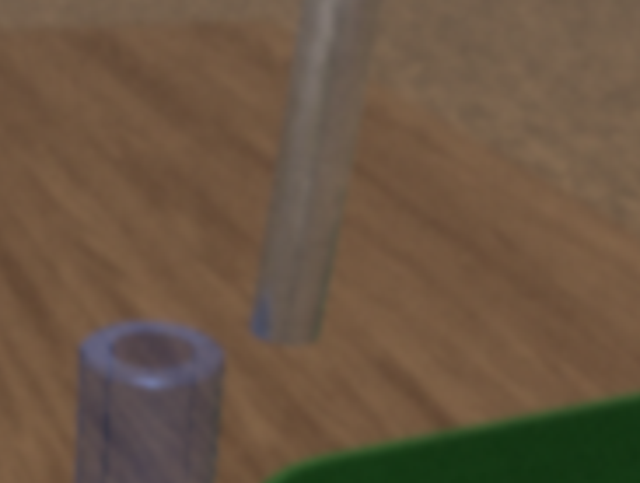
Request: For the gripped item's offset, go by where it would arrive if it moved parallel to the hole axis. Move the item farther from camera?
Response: No

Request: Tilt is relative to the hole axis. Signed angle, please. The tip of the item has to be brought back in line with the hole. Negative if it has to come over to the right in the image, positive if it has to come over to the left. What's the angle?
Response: -4°

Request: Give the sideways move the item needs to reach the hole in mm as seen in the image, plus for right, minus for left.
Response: -10.7 mm
